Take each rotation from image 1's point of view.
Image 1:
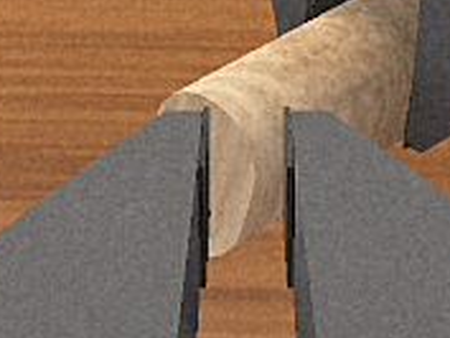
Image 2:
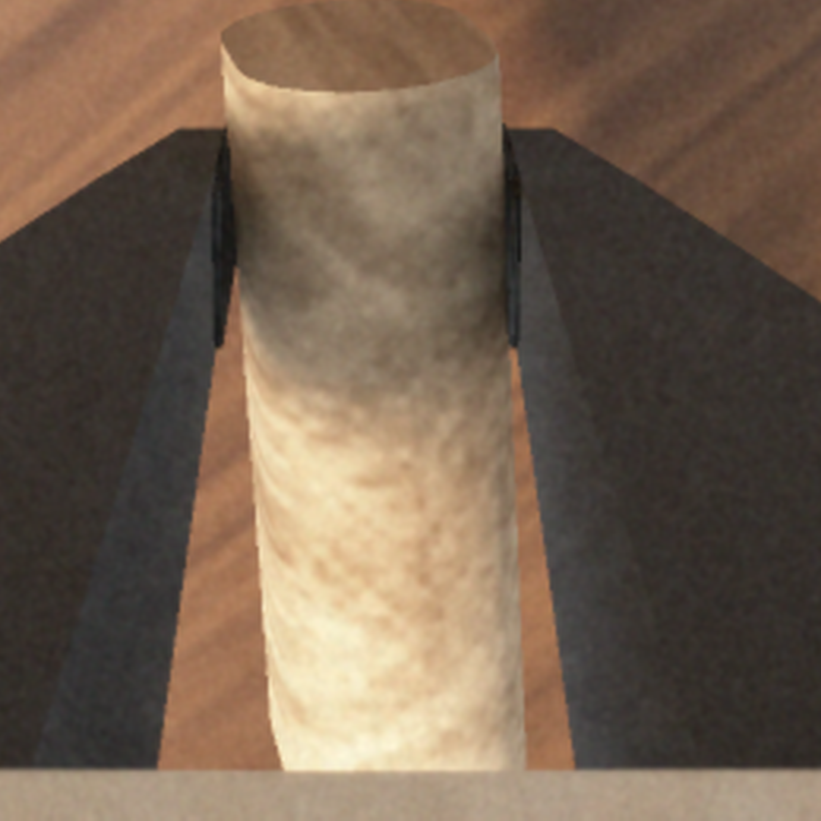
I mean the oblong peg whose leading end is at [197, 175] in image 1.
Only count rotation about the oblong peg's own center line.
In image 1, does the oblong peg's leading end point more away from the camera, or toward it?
Toward
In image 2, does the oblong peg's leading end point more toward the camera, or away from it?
Away
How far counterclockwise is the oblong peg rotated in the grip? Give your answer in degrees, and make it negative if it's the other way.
-11.5
